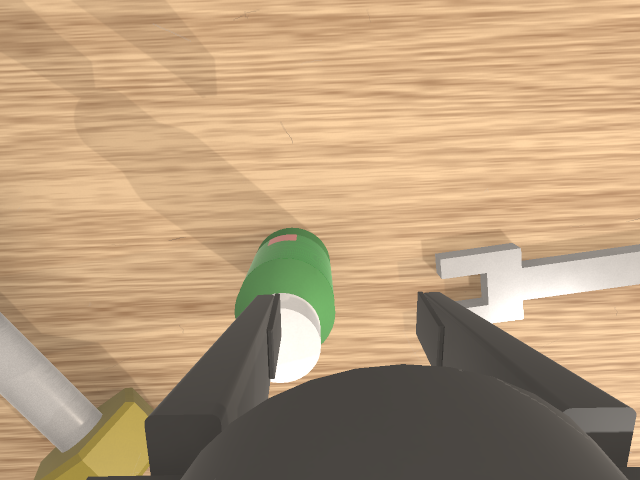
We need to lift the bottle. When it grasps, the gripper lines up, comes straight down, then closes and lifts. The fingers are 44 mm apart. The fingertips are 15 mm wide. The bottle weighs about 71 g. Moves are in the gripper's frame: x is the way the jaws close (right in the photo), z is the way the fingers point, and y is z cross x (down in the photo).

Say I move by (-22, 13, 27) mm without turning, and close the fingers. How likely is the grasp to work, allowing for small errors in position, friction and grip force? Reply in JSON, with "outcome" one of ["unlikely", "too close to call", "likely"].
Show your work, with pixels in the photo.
Open fingertips: (231, 318) and (344, 316)
Their height above the table: 69 mm
Way in: clear.
The fingers overlap it by 23 mm from their tips.
Width at the pads: 34 mm
Once gripped, the pads press on it about 25° from head-on.
Weight: about 71 g
Center of mass: (288, 291), 0 mm horizontally from the middle of where it's gripped
The pads can hold that.
Answer: {"outcome": "likely"}
